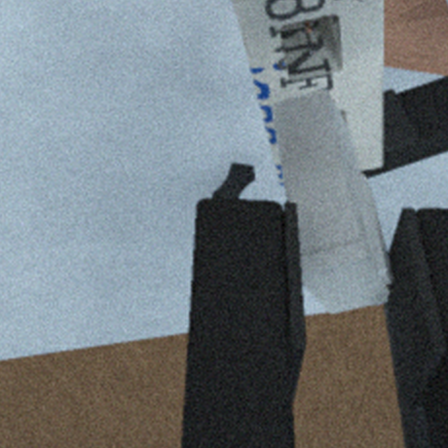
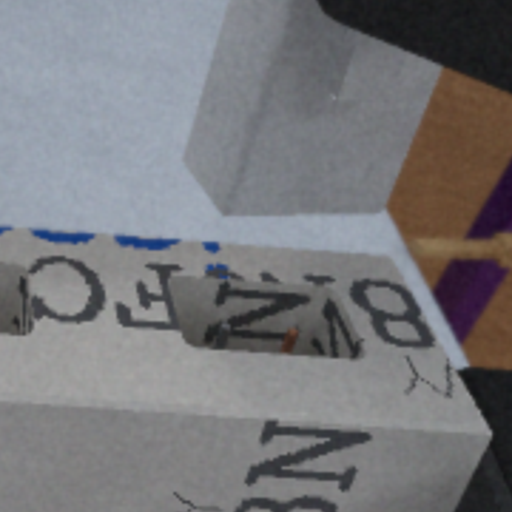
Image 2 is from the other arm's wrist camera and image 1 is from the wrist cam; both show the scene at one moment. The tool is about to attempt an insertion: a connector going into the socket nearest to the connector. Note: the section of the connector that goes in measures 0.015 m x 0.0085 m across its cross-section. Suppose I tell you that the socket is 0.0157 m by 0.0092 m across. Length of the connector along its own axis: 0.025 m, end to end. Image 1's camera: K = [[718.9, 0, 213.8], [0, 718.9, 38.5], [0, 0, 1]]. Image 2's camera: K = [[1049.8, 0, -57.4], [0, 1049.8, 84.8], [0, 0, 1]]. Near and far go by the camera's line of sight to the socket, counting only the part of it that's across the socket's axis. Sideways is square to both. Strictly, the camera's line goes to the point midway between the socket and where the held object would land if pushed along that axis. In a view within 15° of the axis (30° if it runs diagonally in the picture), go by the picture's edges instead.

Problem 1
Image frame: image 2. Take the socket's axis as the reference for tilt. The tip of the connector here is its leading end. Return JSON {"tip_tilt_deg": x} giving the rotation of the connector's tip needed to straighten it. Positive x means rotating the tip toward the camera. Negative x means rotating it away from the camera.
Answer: {"tip_tilt_deg": -3}
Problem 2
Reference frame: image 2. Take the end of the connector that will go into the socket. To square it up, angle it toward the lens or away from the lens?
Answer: Away from the lens
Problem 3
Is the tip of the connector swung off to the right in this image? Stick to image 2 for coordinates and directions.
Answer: No.
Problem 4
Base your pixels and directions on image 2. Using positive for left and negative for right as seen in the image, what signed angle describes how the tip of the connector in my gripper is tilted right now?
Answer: 2°
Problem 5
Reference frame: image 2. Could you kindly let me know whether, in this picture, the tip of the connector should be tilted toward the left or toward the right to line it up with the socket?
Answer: The tip should be tilted toward the right.
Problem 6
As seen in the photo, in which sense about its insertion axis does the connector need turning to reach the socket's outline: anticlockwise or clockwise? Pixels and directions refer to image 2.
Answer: clockwise
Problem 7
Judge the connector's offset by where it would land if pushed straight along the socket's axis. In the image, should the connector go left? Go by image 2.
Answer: No
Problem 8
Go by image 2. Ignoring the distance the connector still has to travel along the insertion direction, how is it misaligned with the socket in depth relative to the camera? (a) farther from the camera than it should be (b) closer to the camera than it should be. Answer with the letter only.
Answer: a
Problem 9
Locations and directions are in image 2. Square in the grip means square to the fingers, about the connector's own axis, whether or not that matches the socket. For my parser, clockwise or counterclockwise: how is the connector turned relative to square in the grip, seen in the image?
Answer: counterclockwise
